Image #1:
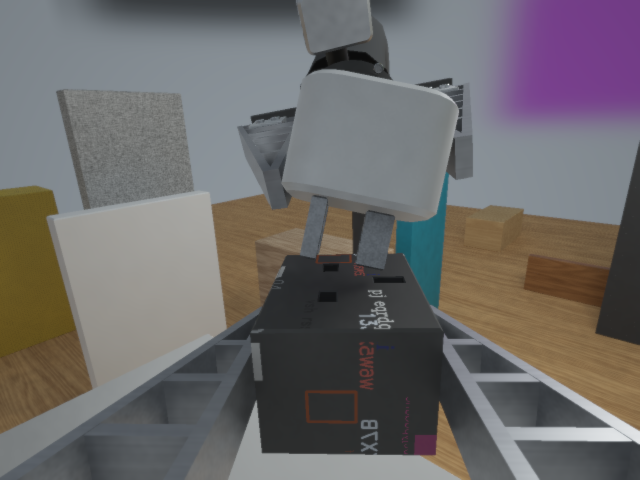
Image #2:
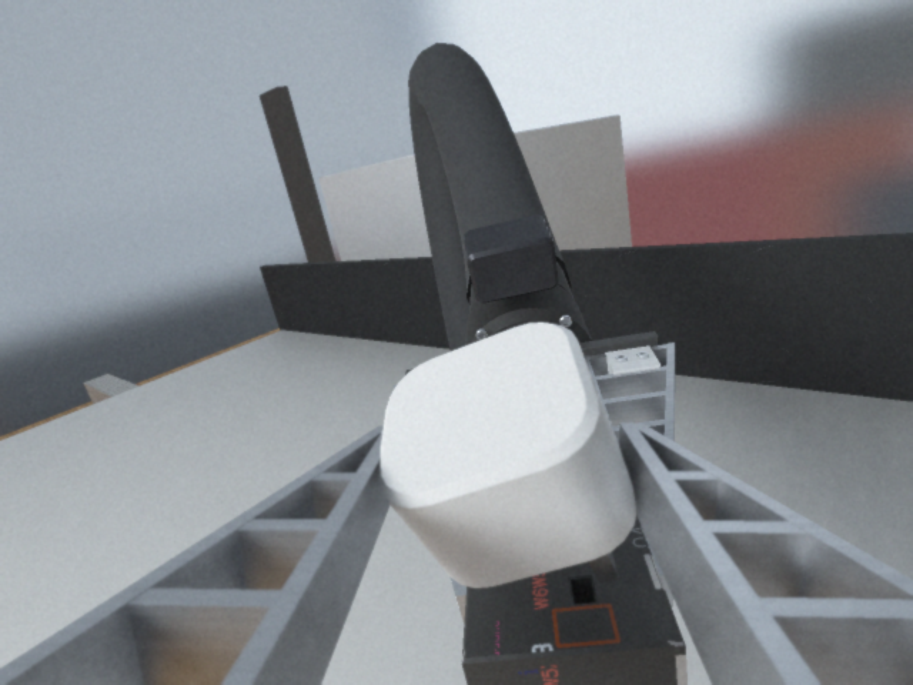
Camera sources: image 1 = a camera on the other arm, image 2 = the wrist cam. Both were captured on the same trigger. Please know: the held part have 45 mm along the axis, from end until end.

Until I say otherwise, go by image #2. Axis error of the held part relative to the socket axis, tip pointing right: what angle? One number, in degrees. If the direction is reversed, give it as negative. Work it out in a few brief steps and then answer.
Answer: Tip at (554, 535)
30 mm back along its center line: (506, 451)
If it were straight, that would be at (536, 420)
The difference has a component of 34.5 px left
At about 4.97 px/mm, that's 34.5 / 4.97 = 6.9 mm
Its back end leans asin(6.9 / 30) = 13° that way, so its tip points right
Final answer: 13

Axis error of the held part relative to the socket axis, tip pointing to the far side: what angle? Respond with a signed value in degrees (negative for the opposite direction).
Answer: 14
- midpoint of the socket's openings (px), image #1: (362, 279)
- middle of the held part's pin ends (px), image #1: (343, 262)
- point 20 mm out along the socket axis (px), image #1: (362, 211)
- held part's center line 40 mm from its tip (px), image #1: (372, 122)
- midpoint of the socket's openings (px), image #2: (534, 556)
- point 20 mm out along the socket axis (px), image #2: (521, 485)
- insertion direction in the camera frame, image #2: [0.19, 0.91, 0.36]
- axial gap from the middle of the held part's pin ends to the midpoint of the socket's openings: 5.5 mm
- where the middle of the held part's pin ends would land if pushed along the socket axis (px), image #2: (557, 554)
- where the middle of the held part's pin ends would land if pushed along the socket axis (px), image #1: (343, 280)
